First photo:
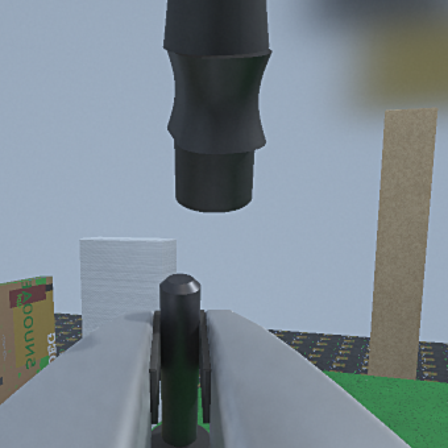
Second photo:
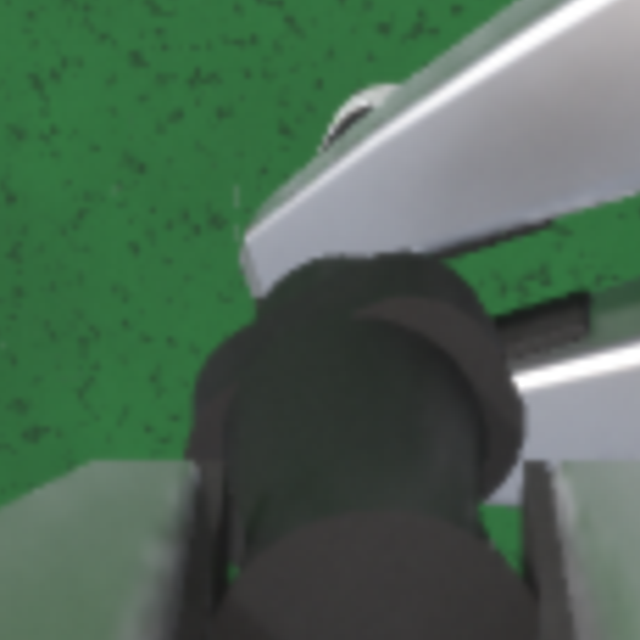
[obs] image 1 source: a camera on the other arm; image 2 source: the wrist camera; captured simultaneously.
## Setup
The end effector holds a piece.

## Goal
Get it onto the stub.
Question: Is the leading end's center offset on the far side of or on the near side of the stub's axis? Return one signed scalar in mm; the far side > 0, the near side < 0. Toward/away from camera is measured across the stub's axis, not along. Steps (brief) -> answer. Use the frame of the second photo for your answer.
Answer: The second photo: leading end at (344, 347), stub at (320, 378)
The first photo: leading end at (213, 198), stub at (180, 278)
Let g be the gap along the axis, d the offset away from the second photo's camera, and s the offset to the right in the second photo
s ≈ 0.9 mm
In the second photo it looks -2.4 mm out along the axis: 0.28 g + 0.96 d - 0.01 s = -2.4
In the first photo it looks 13.3 mm out along the axis: 0.91 g + 0.24 d - 0.33 s = 13.3
Solving: g = 16.9 mm, d = -7.4 mm
Answer: -7.4
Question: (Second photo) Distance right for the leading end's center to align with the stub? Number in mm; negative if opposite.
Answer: -0.9
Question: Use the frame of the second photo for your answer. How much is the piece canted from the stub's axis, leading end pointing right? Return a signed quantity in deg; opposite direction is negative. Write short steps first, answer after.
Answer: Leading end at (344, 347)
50 mm back along its center line: (371, 613)
If it were straight, that would be at (260, 624)
The difference has a component of 102.5 px right
At about 21.5 px/mm, that's 102.5 / 21.5 = 4.8 mm
Its tail end leans asin(4.8 / 50) = 6° that way, so its leading end points left
Answer: -6
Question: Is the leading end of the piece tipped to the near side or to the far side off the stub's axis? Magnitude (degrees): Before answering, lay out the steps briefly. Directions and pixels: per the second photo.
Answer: Leading end at (344, 347)
50 mm back along its center line: (371, 613)
If it were straight, that would be at (260, 624)
The difference has a component of 41.8 px to the near side
At about 20.13 px/mm, that's 41.8 / 20.13 = 2.1 mm
Its tail end leans asin(2.1 / 50) = 2° that way, so its leading end points to the far side
Answer: 2° to the far side
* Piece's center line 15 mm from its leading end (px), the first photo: (215, 104)
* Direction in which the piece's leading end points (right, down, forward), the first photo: [0.01, 0.83, 0.56]
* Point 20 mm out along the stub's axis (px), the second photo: (294, 460)
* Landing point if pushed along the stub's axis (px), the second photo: (362, 288)
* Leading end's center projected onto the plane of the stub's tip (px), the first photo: (210, 290)
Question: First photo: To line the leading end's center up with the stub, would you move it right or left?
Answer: Left
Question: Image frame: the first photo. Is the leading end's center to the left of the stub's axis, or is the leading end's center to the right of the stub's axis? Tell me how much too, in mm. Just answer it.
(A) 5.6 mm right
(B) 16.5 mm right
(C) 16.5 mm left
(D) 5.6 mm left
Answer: A
